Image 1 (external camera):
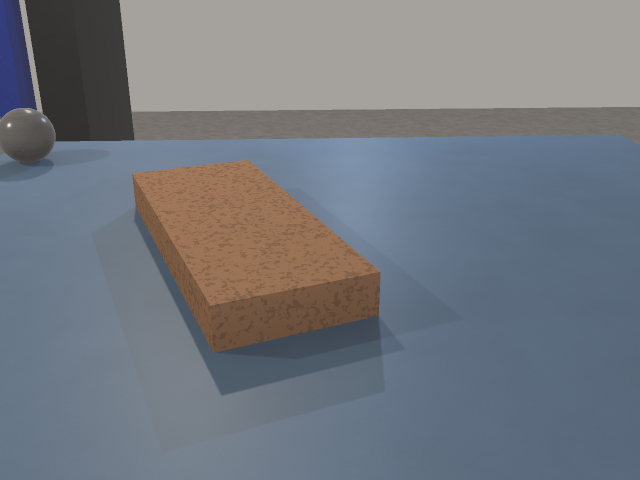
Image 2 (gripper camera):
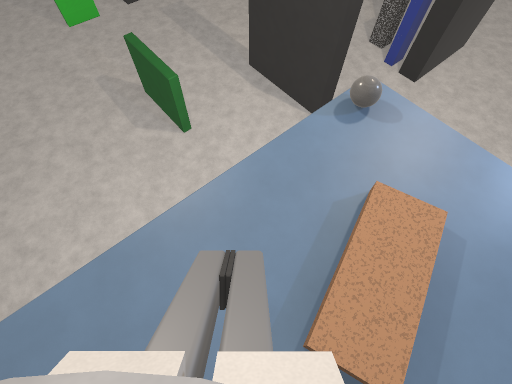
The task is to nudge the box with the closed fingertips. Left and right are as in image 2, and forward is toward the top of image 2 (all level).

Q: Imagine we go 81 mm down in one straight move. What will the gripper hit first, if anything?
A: Nothing
